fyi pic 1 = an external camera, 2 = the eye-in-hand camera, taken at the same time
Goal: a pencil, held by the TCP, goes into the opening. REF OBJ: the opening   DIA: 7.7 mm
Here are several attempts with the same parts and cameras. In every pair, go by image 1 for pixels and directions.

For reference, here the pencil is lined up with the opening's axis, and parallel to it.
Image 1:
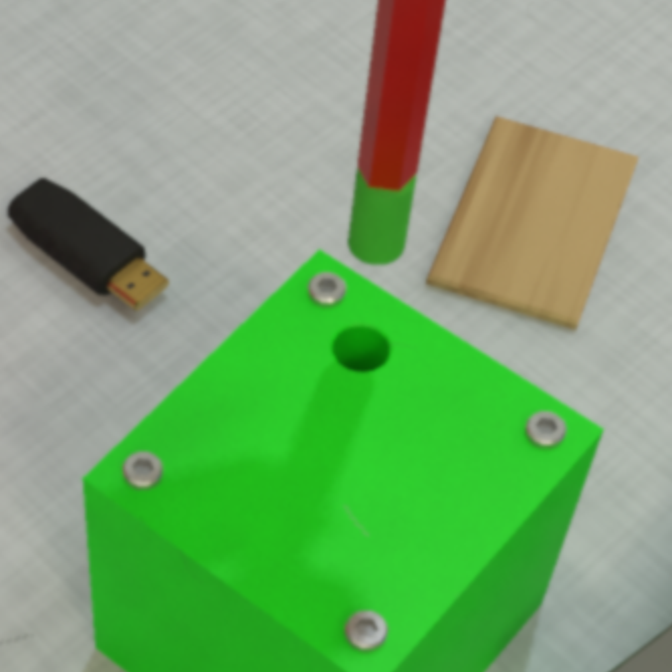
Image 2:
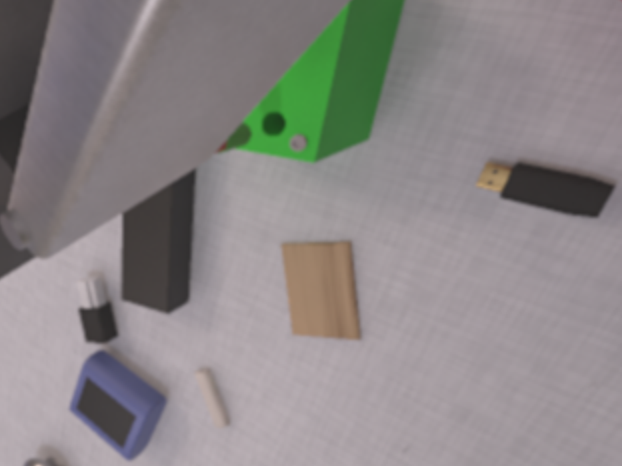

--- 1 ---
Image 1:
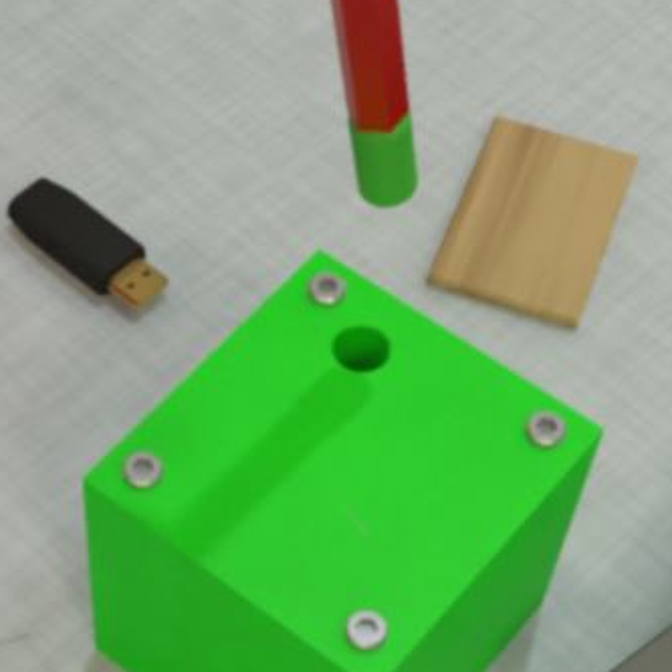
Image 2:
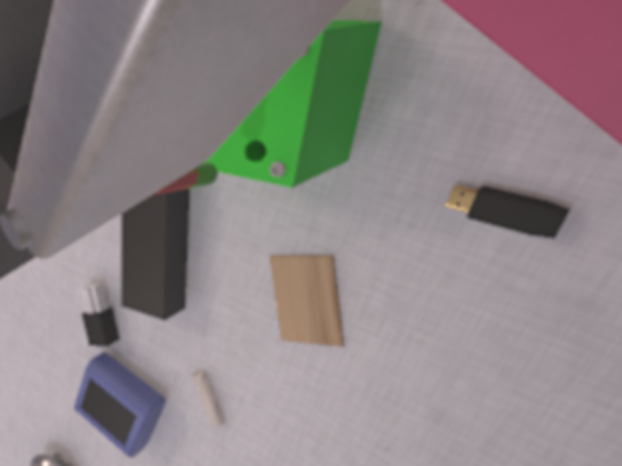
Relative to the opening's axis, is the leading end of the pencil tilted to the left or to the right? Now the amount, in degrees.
10° right

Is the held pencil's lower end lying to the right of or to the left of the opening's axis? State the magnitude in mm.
0 mm

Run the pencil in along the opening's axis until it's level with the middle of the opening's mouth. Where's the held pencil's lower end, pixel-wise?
(366, 339)

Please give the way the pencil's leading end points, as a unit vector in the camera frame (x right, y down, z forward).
[0.20, 0.48, 0.86]

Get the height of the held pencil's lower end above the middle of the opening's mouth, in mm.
30

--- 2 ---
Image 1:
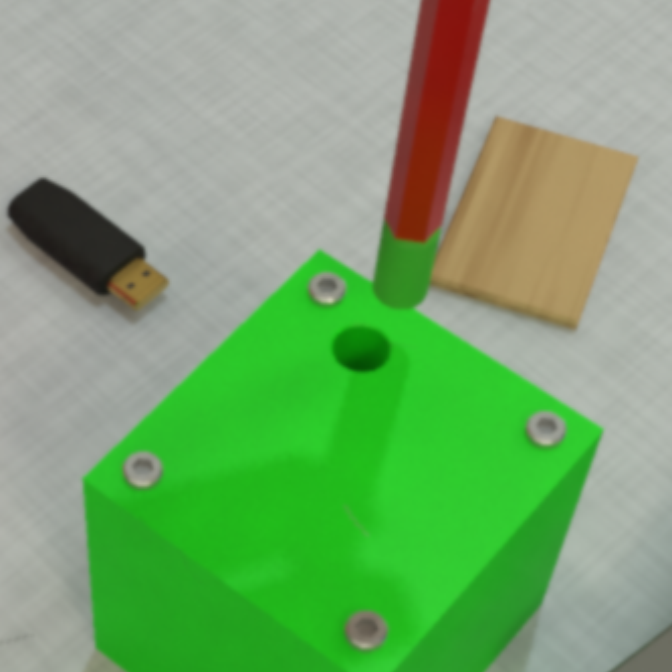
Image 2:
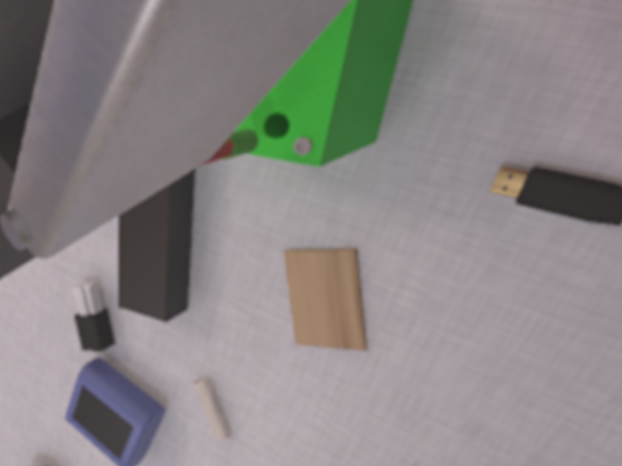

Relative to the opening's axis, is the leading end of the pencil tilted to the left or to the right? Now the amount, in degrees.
1° left

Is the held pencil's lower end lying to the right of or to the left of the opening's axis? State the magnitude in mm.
4 mm right

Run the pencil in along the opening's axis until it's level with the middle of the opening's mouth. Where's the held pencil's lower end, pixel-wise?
(390, 343)

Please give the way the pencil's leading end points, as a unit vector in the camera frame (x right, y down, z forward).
[0.01, 0.51, 0.86]

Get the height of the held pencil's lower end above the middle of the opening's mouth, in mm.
11
